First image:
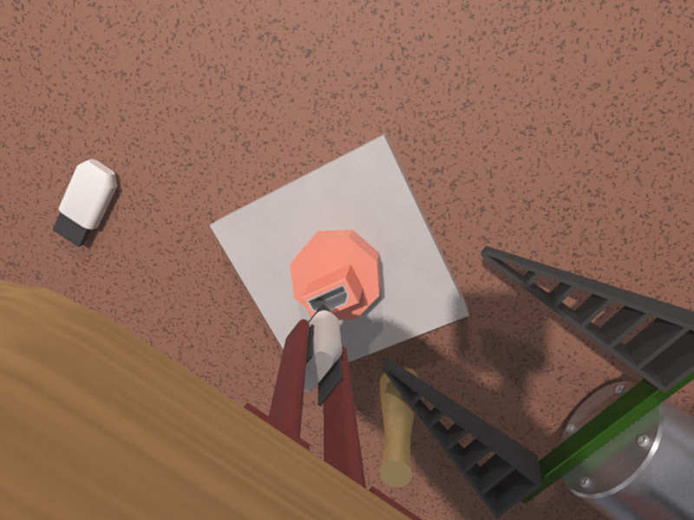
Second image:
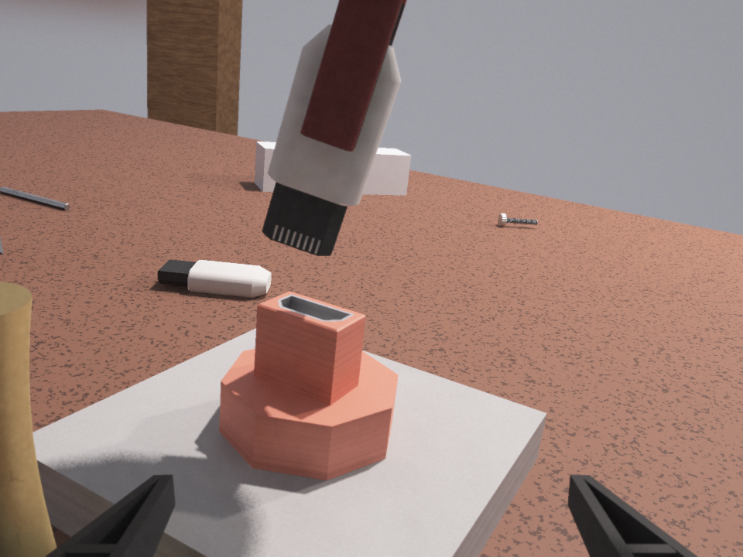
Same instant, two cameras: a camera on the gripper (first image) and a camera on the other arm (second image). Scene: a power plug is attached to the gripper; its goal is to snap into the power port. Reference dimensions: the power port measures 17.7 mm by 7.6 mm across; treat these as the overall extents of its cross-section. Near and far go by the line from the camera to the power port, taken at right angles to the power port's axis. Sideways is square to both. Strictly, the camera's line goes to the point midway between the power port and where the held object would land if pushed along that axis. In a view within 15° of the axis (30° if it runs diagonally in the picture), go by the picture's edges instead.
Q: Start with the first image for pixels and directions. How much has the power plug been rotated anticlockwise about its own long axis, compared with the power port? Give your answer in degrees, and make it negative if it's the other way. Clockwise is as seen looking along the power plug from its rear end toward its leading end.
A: 25.2

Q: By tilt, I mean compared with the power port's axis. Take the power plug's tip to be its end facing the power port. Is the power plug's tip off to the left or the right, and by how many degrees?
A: The left, 6.4°

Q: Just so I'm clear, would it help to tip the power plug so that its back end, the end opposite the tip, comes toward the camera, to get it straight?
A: No

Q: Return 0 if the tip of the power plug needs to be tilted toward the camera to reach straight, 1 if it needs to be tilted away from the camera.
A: 0

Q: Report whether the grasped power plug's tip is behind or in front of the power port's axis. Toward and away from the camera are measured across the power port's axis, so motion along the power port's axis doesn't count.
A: behind

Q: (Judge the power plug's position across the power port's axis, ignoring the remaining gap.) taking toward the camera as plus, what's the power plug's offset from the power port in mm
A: -4.7 mm

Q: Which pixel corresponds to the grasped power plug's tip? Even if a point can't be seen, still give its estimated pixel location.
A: (316, 324)

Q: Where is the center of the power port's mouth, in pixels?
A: (329, 300)

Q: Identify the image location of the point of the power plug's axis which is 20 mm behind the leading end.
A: (315, 340)

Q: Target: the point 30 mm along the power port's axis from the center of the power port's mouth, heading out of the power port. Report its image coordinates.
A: (316, 331)

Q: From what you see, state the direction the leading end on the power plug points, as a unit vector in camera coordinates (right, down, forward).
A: [-0.05, -0.18, 0.98]

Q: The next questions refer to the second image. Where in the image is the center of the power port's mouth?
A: (311, 309)

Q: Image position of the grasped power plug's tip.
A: (296, 243)

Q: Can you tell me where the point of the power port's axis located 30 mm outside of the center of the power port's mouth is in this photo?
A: (321, 188)

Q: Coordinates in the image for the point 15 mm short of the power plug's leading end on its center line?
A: (314, 184)

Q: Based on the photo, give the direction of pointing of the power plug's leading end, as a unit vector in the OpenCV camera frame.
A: [-0.32, 0.87, 0.37]

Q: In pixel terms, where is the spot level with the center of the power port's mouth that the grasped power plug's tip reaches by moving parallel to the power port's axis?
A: (292, 306)

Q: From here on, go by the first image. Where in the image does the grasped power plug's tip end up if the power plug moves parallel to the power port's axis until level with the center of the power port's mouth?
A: (323, 308)
